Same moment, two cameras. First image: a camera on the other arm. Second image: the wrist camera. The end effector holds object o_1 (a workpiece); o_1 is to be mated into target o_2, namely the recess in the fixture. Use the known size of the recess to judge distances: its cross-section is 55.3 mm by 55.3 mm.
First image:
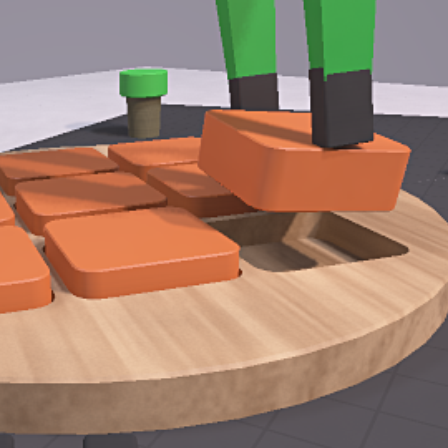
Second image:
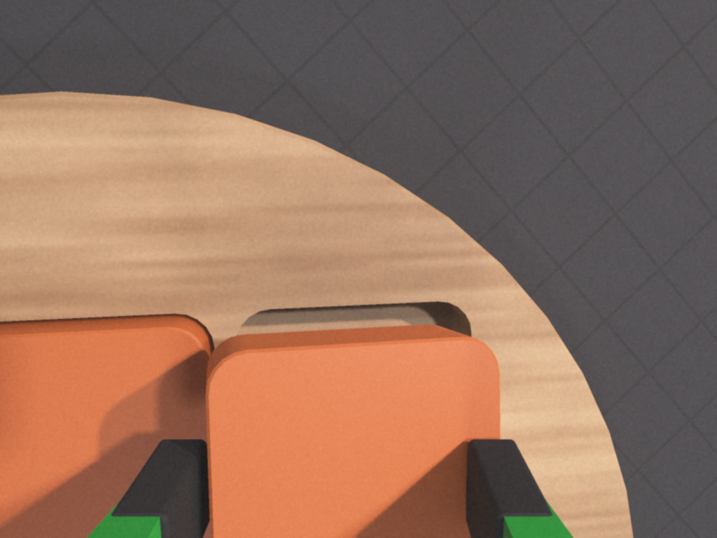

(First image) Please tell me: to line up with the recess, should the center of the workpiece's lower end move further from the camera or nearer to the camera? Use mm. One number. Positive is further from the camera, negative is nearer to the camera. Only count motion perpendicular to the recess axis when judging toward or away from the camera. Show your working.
The first image: leading end at (289, 185), recess at (297, 237)
The second image: leading end at (340, 455), recess at (358, 419)
Let g be the gap along the axis, d the offset away from the first image's camera, and s the offset to the right in the first image
s ≈ -3.7 mm
In the first image it looks 17.7 mm out along the axis: 0.95 g + 0.32 d = 17.7
In the second image it looks 5.5 mm out along the axis: 0.4 g - 0.71 d - 0.58 s = 5.5
Solving: g = 17.0 mm, d = 4.9 mm
Answer: -4.9

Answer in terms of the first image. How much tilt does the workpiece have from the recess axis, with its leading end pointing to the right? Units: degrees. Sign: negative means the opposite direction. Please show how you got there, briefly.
Leading end at (289, 185)
20 mm back along its center line: (302, 129)
If it were straight, that would be at (293, 129)
The difference has a component of 8.6 px to the right
At about 3.08 px/mm, that's 8.6 / 3.08 = 2.8 mm
Its back end leans asin(2.8 / 20) = 8° that way, so its leading end points to the left
Answer: -8

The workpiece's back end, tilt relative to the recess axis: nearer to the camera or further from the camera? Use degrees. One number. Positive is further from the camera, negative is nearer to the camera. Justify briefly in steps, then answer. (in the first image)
If it were straight, the workpiece would be seen about 75° from end-on
It's seen about 75° from end-on
Its back end leans 75 - 75 = 0°
Answer: 0

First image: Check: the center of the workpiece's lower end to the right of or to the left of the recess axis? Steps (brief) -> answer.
Leading end at (289, 185), recess at (297, 237)
Gap along the axis ≈ 17.1 mm
Pushed straight in, it lands at (287, 232)
Its miss has a component of 10.9 px to the left
Scale that way ≈ 2.95 px/mm
Offset = 10.9 / 2.95 = 3.7 mm
Answer: left

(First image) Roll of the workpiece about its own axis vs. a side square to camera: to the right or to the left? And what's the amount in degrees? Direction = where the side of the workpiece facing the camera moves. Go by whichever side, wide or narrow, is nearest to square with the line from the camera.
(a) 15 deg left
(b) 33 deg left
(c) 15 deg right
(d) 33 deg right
d

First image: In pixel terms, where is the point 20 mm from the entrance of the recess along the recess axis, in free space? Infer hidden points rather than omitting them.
(301, 181)

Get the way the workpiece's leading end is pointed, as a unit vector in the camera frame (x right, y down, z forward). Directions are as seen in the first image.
[-0.08, 0.92, 0.39]

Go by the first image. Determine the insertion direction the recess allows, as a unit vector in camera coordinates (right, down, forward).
[0.04, 0.94, 0.34]

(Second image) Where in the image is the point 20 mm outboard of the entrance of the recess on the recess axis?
(372, 456)

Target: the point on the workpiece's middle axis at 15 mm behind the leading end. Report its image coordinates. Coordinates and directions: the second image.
(356, 481)

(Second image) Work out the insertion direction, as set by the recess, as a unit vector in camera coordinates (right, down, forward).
[-0.14, -0.15, 0.98]

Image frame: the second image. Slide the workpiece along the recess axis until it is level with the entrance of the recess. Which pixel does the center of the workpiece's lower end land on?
(332, 423)
